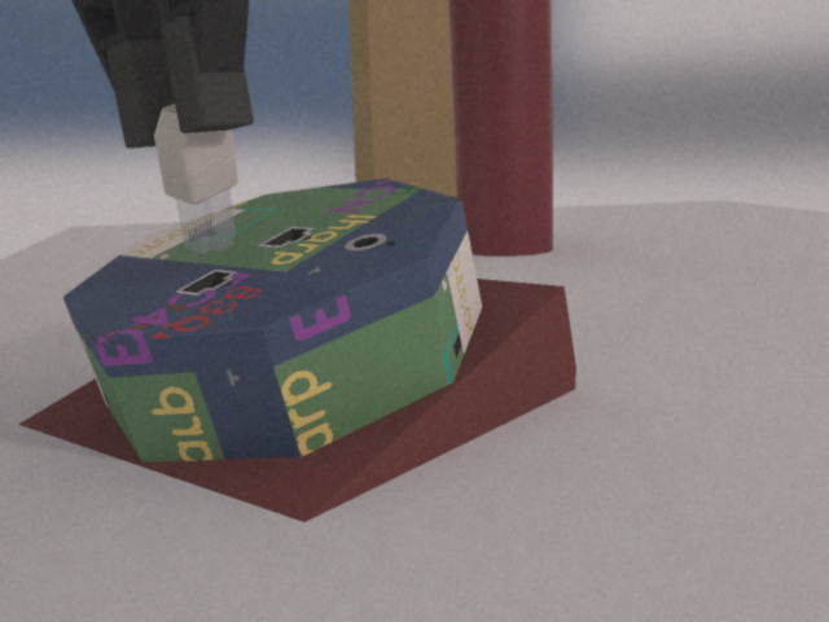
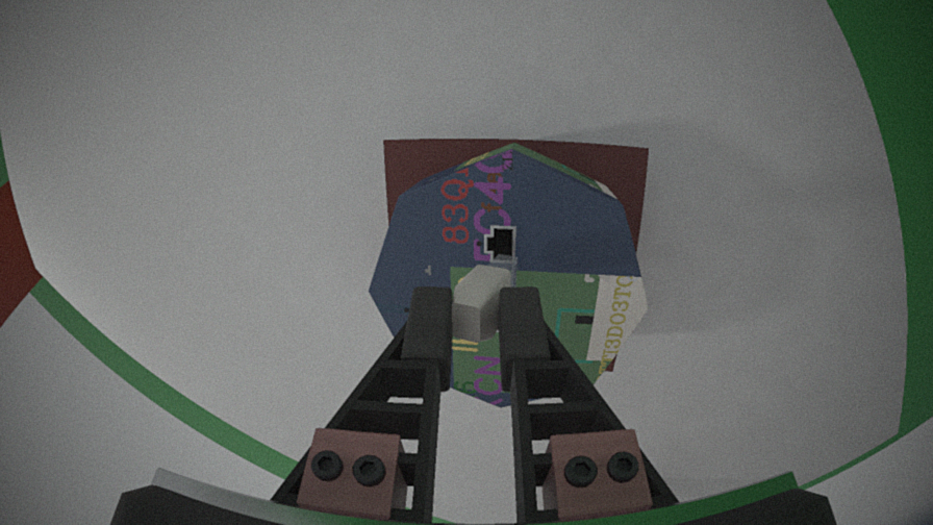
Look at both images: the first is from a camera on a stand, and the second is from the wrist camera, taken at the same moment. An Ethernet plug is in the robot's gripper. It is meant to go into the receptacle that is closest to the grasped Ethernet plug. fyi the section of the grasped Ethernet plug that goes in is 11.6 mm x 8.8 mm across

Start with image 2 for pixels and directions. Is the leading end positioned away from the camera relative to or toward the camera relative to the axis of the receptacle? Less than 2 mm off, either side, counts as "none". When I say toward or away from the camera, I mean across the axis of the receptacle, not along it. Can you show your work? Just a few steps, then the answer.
Image 2: leading end at (507, 271), receptacle at (502, 244)
Image 1: leading end at (210, 242), receptacle at (206, 282)
Let g be the gap along the axis, d the offset away from image 2's camera, and s the offset to the right in image 2
s ≈ 3.2 mm
In image 2 it looks 8.5 mm out along the axis: 0.35 g + 0.94 d - 0.03 s = 8.5
In image 1 it looks 9.2 mm out along the axis: 0.95 g + 0.14 d + 0.28 s = 9.2
Solving: g = 7.8 mm, d = 6.2 mm
Answer: Away

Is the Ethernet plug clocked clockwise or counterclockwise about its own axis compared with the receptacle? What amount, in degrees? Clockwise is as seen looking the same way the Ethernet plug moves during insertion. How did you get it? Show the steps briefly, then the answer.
Across its leading end, its midline runs from (495, 269) to (519, 273)
Matched to the receptacle, that would run from (495, 269) to (519, 273)
So it's rolled about 0°
Answer: 0°

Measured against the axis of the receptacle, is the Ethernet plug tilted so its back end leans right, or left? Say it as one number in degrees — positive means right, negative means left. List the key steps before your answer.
Leading end at (507, 271)
30 mm back along its center line: (474, 312)
If it were straight, that would be at (500, 316)
The difference has a component of 26.1 px left
At about 3.68 px/mm, that's 26.1 / 3.68 = 7.1 mm
Its back end leans asin(7.1 / 30) = 14° that way, so its leading end points right
Answer: -14
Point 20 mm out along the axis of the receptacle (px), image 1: (181, 207)
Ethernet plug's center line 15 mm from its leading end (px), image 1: (202, 188)
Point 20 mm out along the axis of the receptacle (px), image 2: (498, 267)
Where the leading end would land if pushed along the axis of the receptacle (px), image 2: (508, 262)
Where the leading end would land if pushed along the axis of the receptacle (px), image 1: (219, 270)

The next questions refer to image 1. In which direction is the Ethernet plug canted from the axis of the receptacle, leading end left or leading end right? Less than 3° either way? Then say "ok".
Left
